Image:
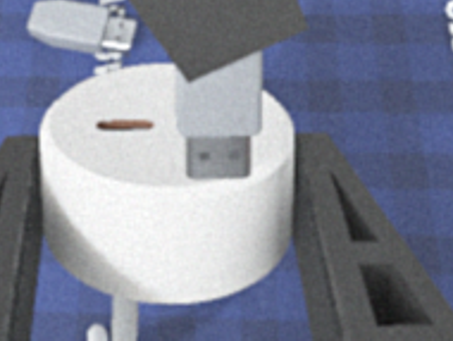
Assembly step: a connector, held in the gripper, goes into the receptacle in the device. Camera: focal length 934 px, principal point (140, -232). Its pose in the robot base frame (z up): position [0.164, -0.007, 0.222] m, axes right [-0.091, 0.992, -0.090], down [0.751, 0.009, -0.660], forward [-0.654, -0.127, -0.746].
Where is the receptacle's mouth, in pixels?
(124, 125)

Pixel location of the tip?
(218, 175)

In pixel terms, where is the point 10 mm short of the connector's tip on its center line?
(217, 100)

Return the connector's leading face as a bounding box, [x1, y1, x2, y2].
[185, 168, 251, 181]

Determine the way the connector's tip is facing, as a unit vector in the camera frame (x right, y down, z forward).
[0.02, 0.99, 0.15]

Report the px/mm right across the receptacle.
6.7

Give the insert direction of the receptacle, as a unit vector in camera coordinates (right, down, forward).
[0.01, 0.99, 0.15]

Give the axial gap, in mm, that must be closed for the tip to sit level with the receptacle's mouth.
5.9 mm

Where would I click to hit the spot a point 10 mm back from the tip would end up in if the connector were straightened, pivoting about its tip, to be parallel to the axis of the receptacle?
(218, 99)

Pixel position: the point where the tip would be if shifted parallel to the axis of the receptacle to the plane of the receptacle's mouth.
(218, 218)

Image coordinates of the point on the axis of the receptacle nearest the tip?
(124, 88)

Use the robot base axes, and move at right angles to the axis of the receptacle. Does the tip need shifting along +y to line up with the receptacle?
No

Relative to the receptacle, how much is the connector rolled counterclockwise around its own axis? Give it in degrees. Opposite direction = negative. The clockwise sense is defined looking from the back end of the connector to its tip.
0.0

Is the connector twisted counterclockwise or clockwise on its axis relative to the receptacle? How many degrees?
0.0°

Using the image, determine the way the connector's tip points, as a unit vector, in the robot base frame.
[0.64, 0.01, -0.77]

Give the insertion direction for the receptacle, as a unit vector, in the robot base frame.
[0.65, 0.00, -0.76]

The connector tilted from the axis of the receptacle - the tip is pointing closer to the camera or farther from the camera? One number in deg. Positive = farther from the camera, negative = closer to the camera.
+0.3

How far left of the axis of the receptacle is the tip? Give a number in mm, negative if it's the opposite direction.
-12.7

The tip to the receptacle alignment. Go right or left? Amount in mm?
12.7 mm left

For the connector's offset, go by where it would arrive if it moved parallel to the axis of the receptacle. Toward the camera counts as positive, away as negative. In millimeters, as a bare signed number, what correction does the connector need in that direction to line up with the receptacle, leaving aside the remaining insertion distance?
-22.4

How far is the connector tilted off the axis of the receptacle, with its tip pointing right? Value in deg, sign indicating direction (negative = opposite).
+0.7

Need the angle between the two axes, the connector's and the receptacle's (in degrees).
0.7
